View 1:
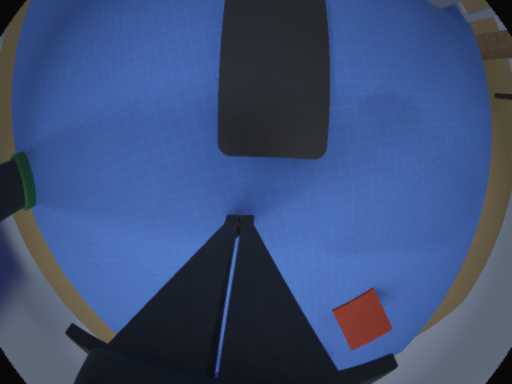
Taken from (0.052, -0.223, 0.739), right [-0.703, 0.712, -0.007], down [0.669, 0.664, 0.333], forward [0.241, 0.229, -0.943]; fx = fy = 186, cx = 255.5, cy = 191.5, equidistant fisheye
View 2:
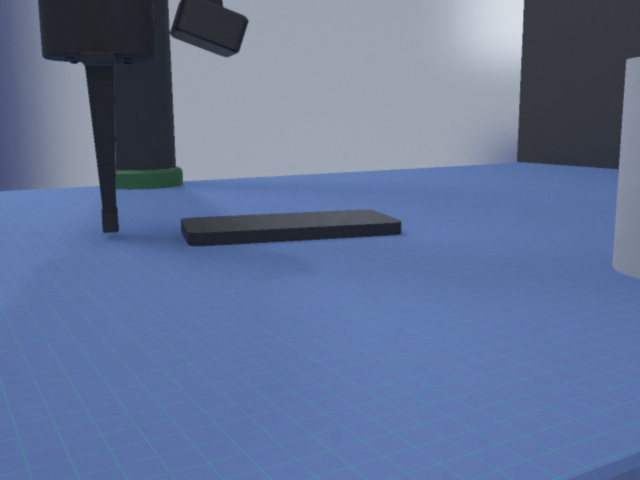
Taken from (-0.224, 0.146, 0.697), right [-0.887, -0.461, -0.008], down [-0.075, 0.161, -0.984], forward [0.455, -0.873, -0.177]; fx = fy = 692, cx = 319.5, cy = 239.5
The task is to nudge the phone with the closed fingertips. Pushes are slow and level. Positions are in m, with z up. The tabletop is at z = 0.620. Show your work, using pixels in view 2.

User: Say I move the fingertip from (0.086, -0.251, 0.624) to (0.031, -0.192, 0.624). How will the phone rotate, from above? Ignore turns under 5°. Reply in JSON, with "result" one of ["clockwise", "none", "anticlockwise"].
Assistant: Center of mass: (289, 226)
Path: (192, 218) to (205, 237)
Looking along the push, its line passes 0.059 m right of the center of mass.
Pushing on the right turns it counterclockwise.
Answer: {"result": "anticlockwise"}
